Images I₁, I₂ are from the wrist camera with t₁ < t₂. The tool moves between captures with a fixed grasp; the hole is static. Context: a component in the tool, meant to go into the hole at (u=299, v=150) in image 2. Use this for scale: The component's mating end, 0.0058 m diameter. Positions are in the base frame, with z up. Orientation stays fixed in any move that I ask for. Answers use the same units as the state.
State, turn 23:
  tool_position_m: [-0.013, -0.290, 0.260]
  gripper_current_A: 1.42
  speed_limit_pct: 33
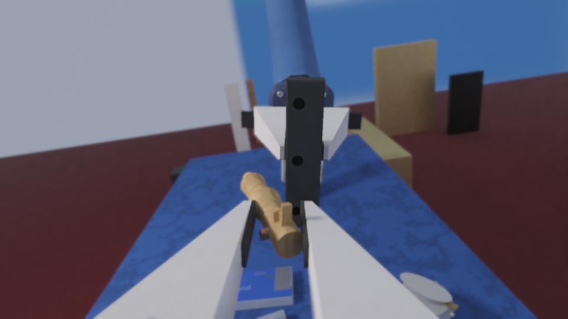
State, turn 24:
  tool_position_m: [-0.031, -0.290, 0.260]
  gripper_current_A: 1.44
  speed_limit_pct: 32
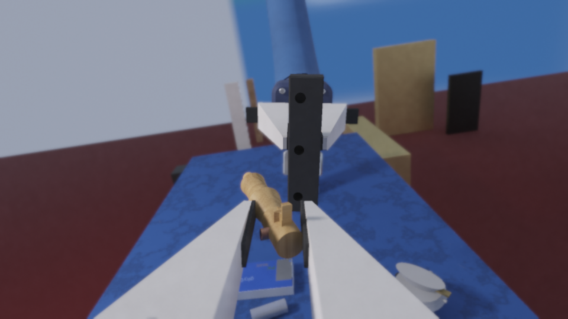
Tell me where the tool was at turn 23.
[-0.013, -0.290, 0.260]
